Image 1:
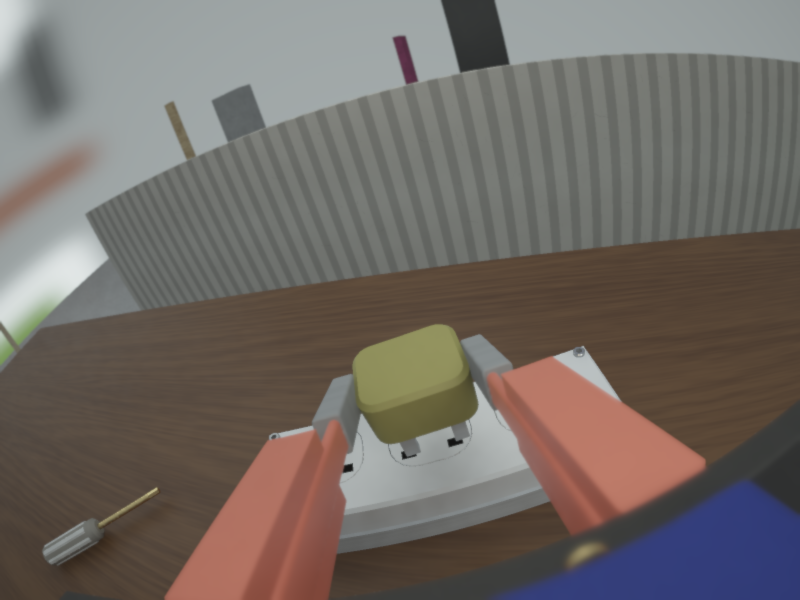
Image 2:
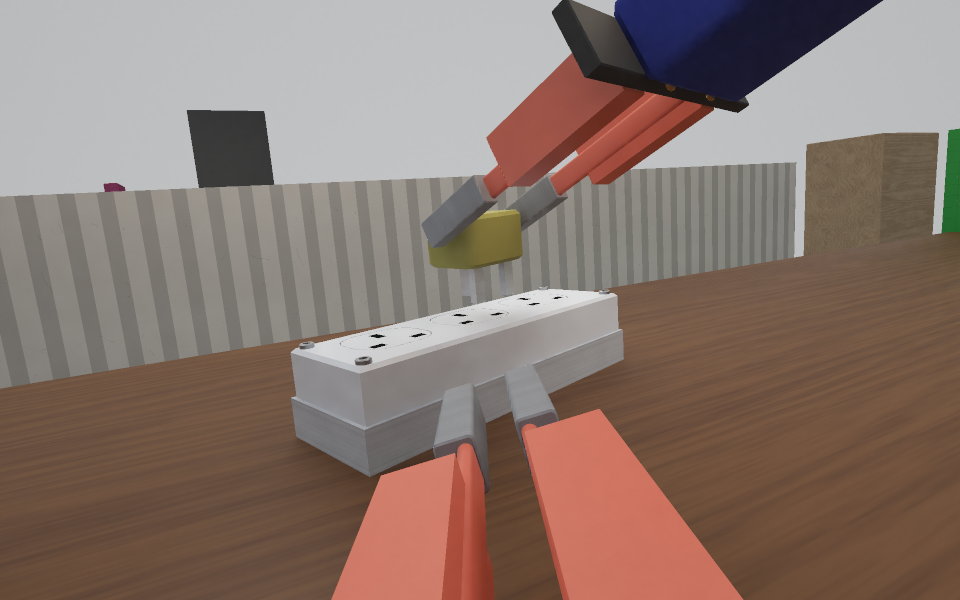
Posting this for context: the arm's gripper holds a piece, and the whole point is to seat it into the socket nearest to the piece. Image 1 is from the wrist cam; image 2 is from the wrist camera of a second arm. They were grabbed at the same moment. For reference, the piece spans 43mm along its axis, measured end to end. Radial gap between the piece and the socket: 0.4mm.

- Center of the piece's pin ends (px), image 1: (433, 427)
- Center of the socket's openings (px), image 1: (428, 432)
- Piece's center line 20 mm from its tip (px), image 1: (421, 400)
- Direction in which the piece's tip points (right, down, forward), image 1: [0.29, 0.77, 0.56]
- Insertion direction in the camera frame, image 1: [0.26, 0.79, 0.55]
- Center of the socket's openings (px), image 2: (469, 316)
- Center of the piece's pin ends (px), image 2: (480, 297)
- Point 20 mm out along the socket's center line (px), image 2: (466, 279)
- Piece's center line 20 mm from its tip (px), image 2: (476, 259)
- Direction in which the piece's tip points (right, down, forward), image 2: [0.08, 0.98, 0.20]
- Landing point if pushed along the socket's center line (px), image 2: (481, 316)
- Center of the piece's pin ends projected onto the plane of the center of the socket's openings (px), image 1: (437, 439)
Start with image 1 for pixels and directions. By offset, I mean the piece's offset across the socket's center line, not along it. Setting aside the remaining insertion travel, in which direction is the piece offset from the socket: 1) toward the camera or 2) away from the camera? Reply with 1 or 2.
1
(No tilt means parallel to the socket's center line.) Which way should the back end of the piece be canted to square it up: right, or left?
It should be canted right.
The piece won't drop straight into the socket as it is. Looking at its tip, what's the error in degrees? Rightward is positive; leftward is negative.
+2°
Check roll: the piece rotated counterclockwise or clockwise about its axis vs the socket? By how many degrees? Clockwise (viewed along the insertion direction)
2 deg counterclockwise
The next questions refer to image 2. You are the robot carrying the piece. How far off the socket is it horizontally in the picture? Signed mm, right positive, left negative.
+6.4 mm
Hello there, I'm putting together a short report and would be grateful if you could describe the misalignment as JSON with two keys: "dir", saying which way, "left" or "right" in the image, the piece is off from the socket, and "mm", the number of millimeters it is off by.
{"dir": "right", "mm": 6.4}
